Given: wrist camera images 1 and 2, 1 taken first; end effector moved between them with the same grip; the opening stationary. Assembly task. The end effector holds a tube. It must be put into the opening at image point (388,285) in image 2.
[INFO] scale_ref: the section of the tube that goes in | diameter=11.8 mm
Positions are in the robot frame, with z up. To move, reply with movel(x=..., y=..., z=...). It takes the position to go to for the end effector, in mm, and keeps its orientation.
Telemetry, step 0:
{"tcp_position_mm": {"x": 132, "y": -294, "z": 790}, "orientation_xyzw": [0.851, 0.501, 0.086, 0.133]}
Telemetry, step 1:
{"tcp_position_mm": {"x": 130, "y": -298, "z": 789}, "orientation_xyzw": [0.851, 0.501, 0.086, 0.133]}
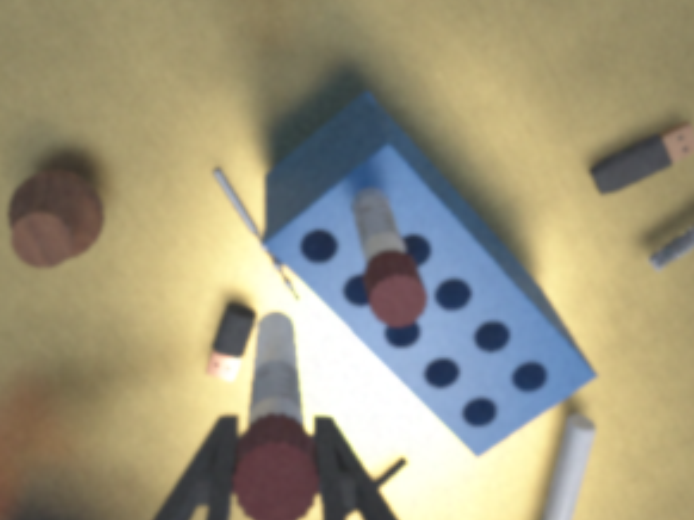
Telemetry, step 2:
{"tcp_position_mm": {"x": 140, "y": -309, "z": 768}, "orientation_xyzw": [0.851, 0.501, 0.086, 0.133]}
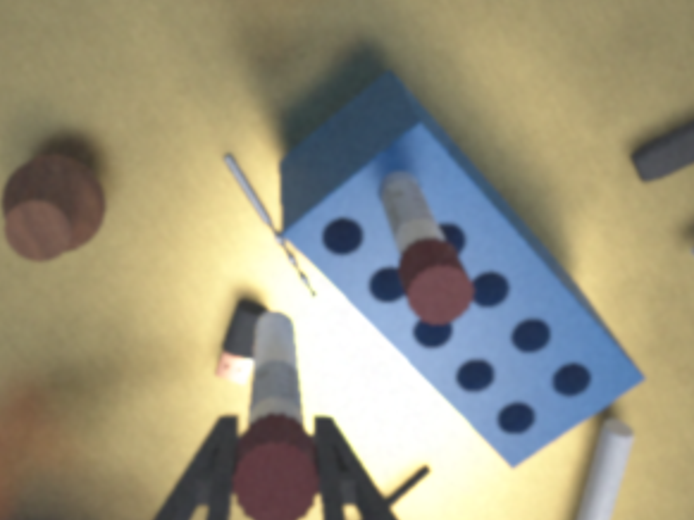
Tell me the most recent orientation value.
[0.851, 0.501, 0.086, 0.133]
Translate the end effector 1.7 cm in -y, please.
movel(x=140, y=-326, z=768)
